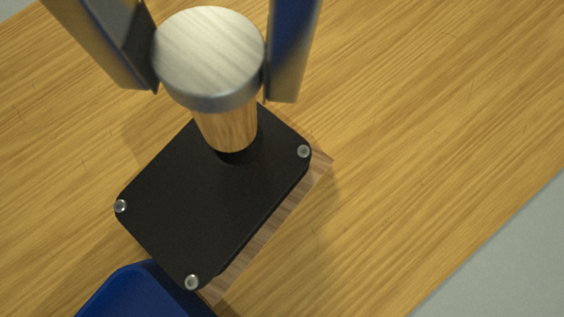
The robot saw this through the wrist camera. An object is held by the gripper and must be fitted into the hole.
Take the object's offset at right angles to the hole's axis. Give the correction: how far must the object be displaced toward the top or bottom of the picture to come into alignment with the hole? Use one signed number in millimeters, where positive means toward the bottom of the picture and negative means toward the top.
+2 mm
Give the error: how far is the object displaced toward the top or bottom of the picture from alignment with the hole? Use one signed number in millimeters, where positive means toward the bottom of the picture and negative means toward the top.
-2 mm
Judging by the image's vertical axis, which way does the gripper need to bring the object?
Down
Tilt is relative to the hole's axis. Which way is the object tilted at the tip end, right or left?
Left
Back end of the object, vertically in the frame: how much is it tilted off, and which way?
6°, up
